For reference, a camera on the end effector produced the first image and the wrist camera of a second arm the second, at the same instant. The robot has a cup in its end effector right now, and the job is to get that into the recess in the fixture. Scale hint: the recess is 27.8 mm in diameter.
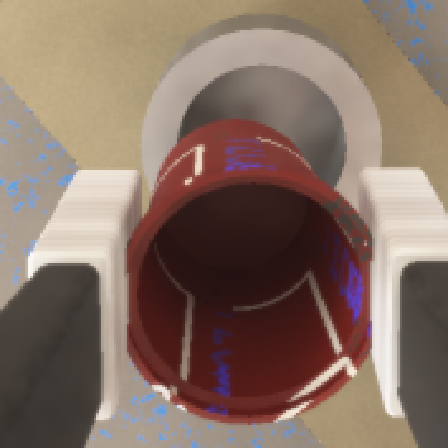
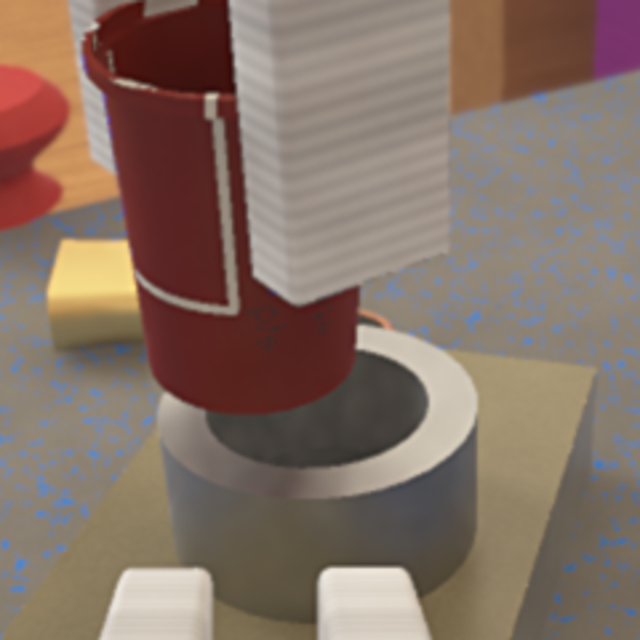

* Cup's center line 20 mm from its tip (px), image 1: (241, 240)
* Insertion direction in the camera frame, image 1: [-0.02, -0.17, 0.99]
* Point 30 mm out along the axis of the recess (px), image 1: (264, 205)

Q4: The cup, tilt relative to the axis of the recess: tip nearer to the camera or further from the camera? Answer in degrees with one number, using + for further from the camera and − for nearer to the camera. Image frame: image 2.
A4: 3
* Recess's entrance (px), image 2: (316, 403)
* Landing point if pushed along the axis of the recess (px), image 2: (257, 403)
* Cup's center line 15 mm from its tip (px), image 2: (247, 246)
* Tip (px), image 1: (234, 196)

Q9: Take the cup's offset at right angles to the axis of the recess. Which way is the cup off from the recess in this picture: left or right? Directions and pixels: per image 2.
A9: left

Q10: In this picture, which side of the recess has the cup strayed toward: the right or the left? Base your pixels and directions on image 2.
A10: It has strayed toward the left.
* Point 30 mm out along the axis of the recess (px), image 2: (302, 180)

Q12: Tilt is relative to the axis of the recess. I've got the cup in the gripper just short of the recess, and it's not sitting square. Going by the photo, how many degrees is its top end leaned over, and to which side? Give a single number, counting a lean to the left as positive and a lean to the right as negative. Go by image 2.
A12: -2°

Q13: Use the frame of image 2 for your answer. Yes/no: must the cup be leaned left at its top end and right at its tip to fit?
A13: yes
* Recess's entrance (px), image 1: (261, 148)
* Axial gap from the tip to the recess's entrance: 7 mm
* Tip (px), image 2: (252, 353)
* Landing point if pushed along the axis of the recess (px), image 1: (235, 183)

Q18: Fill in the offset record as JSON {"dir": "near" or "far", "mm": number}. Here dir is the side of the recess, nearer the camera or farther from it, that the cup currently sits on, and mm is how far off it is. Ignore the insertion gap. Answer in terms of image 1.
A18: {"dir": "far", "mm": 6}
